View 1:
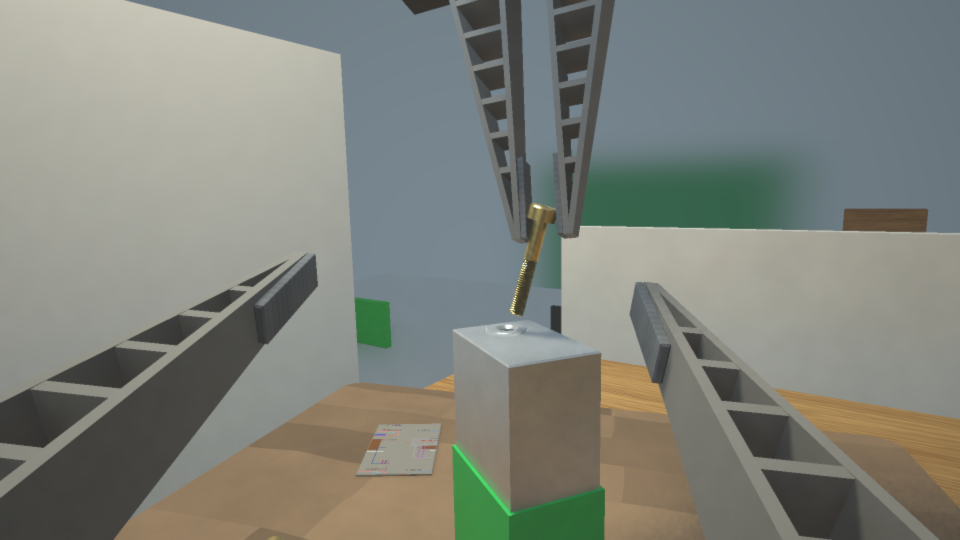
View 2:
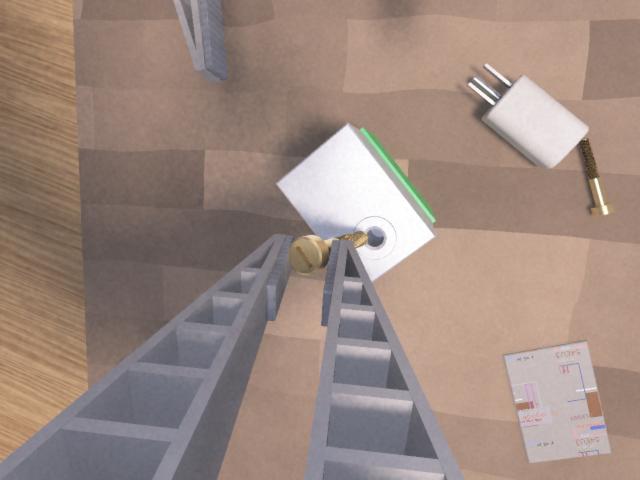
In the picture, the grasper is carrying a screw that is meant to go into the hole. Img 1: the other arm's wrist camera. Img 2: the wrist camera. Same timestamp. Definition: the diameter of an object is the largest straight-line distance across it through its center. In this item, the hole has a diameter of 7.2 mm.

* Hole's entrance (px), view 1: [506, 327]
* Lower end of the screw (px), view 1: [516, 313]
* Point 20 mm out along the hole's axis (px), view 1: [505, 280]
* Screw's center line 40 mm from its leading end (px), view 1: [541, 219]
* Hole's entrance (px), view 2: [374, 238]
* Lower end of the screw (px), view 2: [360, 238]
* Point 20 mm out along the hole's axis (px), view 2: [369, 247]
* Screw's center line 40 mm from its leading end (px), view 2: [312, 253]
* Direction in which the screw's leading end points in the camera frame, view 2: [0.44, -0.12, 0.89]
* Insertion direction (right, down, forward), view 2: [0.19, -0.16, 0.97]
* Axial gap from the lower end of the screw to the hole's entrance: 6.5 mm
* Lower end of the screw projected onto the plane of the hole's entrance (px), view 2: [362, 236]
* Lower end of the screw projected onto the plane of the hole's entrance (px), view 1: [516, 328]
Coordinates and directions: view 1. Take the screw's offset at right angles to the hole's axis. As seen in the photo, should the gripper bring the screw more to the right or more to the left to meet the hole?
It should bring it more to the left.
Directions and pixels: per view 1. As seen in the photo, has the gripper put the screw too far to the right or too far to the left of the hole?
It has put it too far to the right.
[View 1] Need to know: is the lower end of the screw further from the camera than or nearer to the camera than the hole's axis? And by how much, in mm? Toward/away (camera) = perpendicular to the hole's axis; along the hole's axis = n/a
Nearer, 1.7 mm
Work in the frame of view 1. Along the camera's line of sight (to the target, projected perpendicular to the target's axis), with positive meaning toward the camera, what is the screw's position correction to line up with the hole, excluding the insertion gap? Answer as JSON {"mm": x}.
{"mm": -1.7}
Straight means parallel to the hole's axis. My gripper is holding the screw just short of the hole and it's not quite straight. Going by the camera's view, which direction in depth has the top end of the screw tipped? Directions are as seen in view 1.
Toward the camera
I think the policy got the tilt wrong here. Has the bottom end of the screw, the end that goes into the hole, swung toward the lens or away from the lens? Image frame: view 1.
away
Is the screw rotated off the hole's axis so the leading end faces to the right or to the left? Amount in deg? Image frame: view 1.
Left, 15 degrees
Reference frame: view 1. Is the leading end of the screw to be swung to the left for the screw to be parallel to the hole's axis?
No
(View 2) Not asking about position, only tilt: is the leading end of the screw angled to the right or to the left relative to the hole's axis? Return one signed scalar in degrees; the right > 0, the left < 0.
15
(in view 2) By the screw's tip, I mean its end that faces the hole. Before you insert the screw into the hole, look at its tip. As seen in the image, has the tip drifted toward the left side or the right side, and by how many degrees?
The right side, 15 degrees
